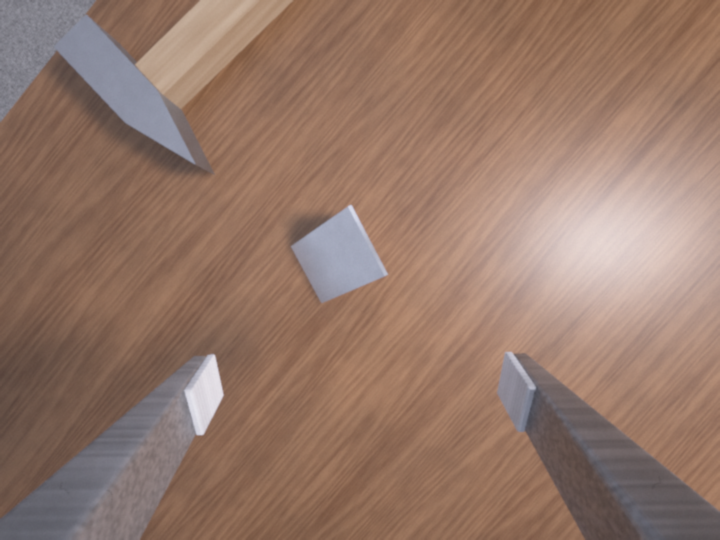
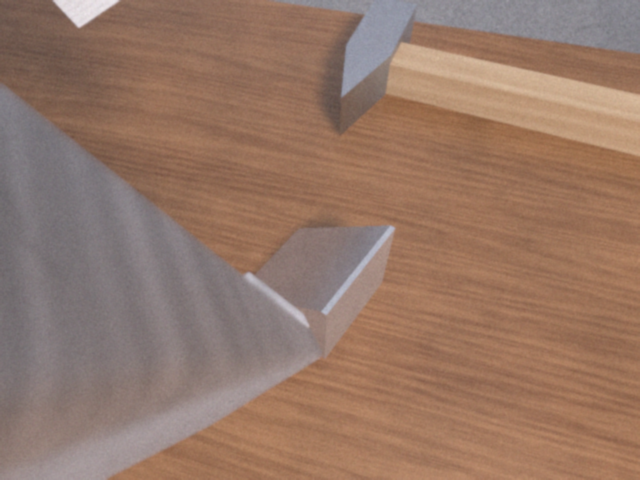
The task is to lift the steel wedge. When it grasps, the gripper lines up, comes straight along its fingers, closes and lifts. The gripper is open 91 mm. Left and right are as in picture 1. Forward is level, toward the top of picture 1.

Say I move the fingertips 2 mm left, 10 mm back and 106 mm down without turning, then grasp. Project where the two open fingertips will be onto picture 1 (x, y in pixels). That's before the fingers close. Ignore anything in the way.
(286, 329) and (427, 328)

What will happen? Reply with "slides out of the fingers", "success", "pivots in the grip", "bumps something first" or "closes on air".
closes on air

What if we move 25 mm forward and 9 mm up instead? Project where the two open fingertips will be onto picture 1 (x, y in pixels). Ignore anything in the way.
(204, 304) and (515, 301)

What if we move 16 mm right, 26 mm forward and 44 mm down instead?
(294, 282) and (494, 281)

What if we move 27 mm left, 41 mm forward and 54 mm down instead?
(209, 250) and (398, 249)
